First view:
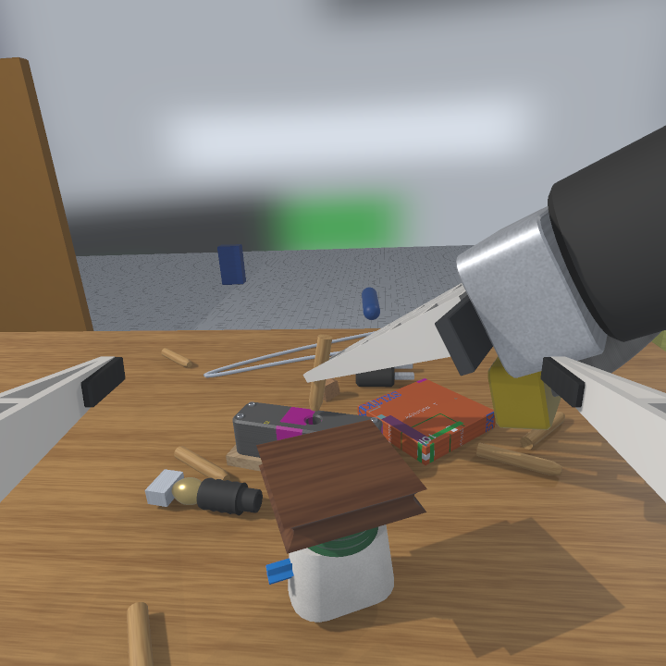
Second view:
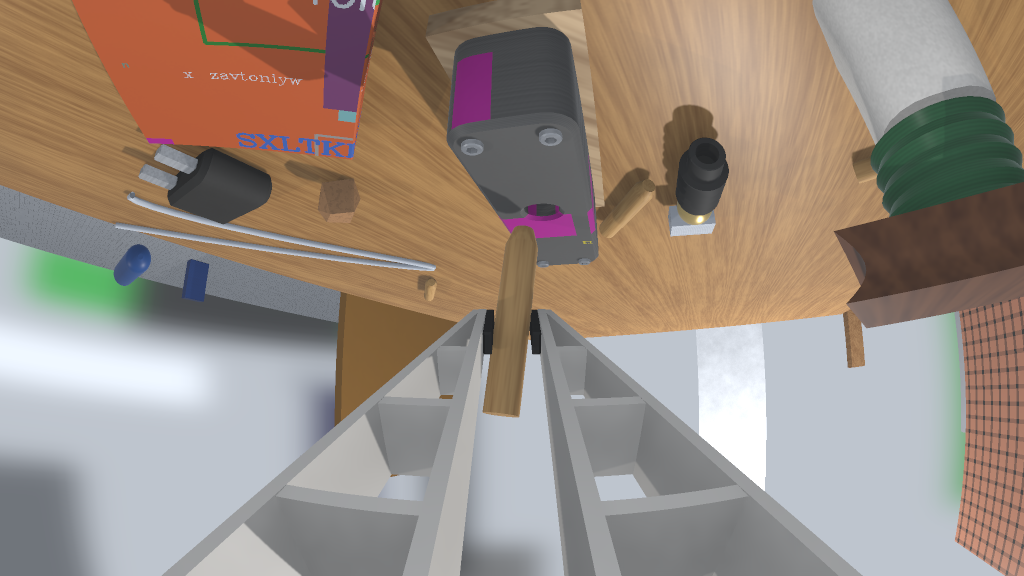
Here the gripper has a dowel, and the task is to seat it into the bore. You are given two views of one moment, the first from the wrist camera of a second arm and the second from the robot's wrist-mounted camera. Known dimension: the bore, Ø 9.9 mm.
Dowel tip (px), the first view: [314, 409]
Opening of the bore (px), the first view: [313, 419]
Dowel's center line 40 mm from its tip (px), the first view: [323, 350]
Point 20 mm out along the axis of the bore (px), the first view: [311, 390]
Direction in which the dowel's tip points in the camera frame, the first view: [-0.14, 0.93, 0.33]
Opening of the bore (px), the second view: [542, 212]
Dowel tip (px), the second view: [523, 230]
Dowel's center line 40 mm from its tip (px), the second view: [505, 378]
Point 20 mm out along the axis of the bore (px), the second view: [543, 284]
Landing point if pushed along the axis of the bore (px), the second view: [523, 215]
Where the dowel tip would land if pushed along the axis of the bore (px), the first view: [315, 415]
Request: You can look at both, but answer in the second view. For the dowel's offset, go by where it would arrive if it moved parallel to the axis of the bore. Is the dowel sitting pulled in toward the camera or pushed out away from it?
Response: Pushed out away from the camera, 1.8 mm.
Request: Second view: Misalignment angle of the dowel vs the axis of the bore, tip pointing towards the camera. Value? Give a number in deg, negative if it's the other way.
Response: -9
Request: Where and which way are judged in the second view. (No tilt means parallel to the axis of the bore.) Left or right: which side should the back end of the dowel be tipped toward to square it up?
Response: Right
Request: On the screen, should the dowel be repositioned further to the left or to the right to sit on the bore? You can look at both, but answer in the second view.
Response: It should be repositioned further to the right.
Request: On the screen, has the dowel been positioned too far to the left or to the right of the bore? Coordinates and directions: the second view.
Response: It has been positioned too far to the left.
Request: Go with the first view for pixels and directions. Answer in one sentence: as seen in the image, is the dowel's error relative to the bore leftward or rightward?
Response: Its error is rightward.
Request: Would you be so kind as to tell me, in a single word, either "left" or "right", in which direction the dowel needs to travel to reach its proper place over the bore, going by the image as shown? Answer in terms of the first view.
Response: left
